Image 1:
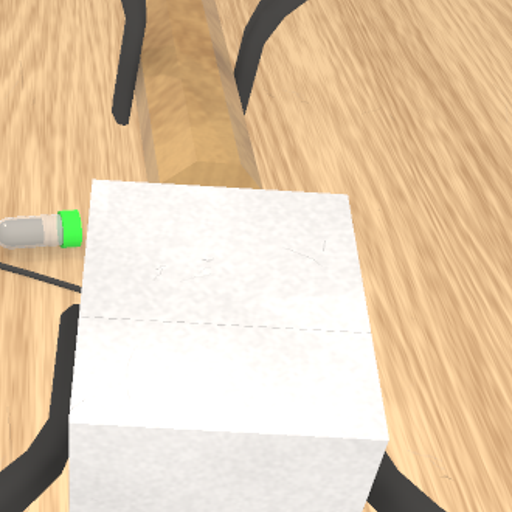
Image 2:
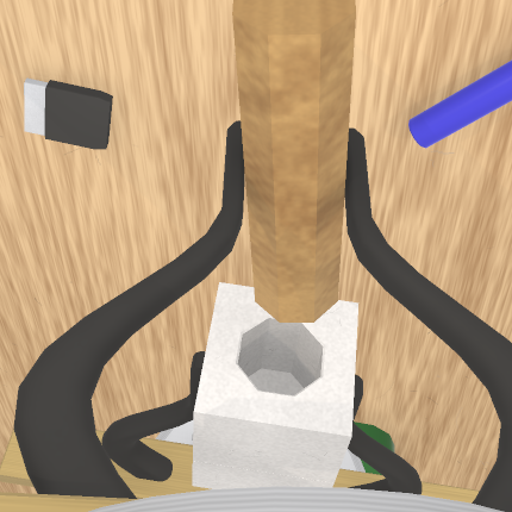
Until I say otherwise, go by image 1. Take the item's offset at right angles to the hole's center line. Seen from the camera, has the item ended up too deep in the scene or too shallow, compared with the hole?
Too deep

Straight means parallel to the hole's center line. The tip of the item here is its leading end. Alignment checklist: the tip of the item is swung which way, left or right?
right
